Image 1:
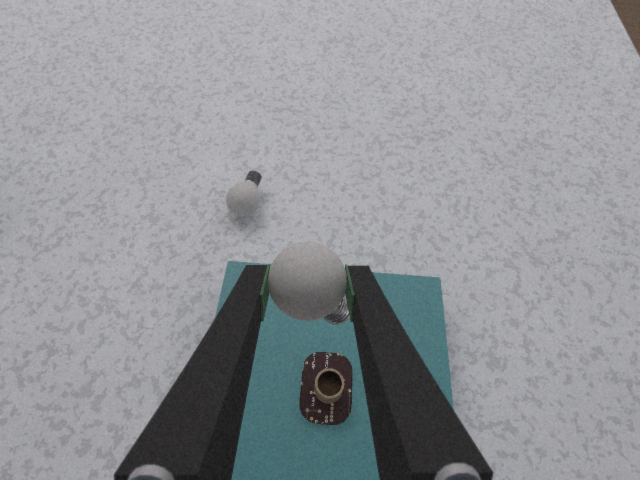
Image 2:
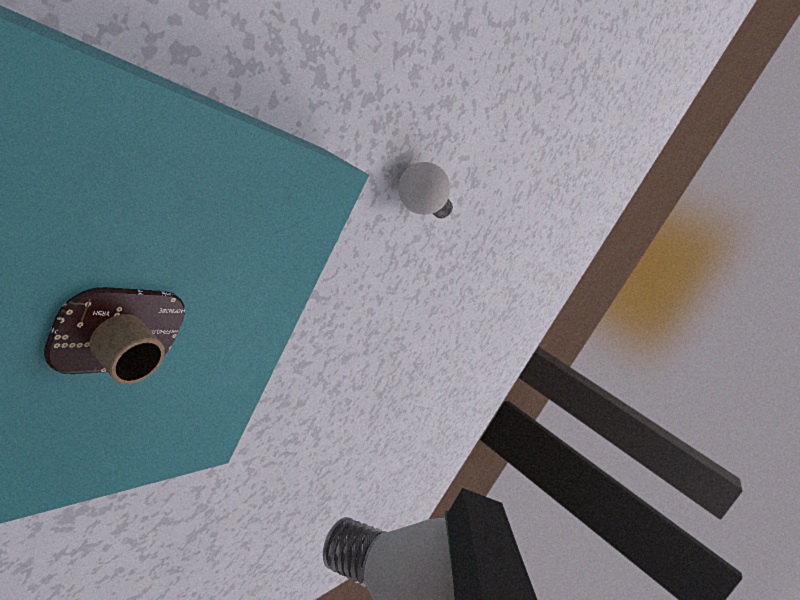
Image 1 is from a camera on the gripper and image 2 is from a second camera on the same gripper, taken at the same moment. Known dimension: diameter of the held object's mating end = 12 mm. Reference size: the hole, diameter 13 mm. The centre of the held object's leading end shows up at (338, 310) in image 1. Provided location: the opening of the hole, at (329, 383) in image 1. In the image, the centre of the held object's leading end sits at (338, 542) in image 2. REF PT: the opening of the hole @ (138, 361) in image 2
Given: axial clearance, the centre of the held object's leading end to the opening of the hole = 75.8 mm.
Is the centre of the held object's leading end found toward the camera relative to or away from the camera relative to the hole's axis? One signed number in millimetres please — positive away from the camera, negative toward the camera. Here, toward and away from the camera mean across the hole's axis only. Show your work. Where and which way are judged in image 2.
Image 2: leading end at (338, 542), hole at (138, 361)
Image 1: leading end at (338, 310), hole at (329, 383)
Let g be the gap along the axis, d the offset away from image 2's camera, and s the offset to the right in image 2
s ≈ 7.0 mm
In image 2 it looks 59.8 mm out along the axis: 0.73 g + 0.68 d - 0.02 s = 59.8
In image 1 it looks 26.2 mm out along the axis: 0.23 g + 0.83 d + 0.52 s = 26.2
Solving: g = 76.6 mm, d = 6.0 mm
=> 6.0

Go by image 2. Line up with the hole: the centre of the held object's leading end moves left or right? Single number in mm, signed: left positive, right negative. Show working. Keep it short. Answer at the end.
Leading end at (338, 542), hole at (138, 361)
Gap along the axis ≈ 75.8 mm
Pushed straight in, it lands at (169, 357)
Its miss has a component of 26.1 px right
Scale that way ≈ 3.73 px/mm
Offset = 26.1 / 3.73 = 7.0 mm
=> 7.0

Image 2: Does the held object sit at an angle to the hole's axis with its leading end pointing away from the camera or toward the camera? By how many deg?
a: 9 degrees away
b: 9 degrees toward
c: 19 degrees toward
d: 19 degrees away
d

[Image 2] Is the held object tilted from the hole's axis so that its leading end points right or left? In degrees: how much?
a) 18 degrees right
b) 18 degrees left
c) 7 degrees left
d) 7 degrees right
b
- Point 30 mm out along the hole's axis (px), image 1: (332, 367)
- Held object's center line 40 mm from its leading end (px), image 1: (289, 263)
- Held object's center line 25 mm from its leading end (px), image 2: (432, 583)
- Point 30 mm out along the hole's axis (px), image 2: (195, 428)
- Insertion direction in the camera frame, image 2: [-0.72, -0.51, 0.48]
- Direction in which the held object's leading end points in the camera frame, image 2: [-0.83, -0.08, 0.55]
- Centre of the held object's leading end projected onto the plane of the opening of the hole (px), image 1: (328, 365)

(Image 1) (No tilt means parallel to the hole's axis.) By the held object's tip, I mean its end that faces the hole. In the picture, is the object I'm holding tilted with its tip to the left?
No
